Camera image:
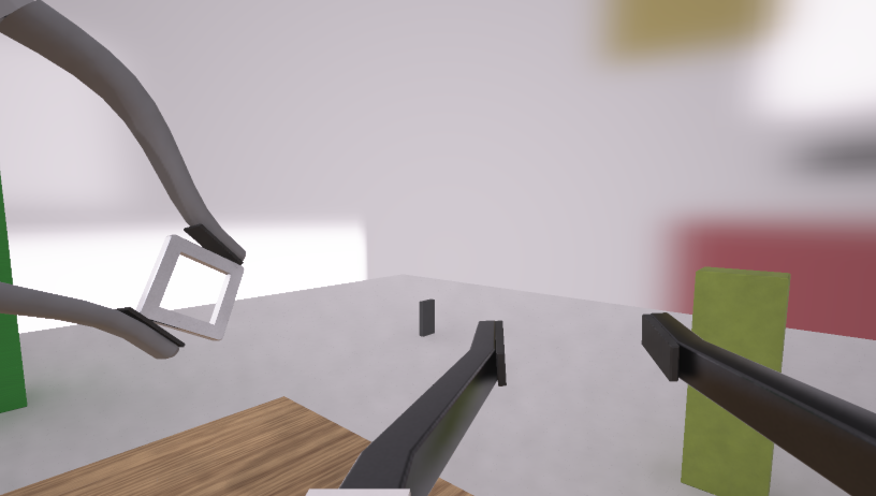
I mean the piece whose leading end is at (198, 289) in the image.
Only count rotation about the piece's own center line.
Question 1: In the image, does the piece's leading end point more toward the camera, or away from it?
Toward
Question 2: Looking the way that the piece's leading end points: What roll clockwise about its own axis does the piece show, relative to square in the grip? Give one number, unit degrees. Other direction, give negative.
17
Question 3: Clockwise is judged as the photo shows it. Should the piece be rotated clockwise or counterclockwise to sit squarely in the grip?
Clockwise
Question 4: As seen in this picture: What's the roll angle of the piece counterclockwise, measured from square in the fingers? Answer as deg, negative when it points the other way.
17
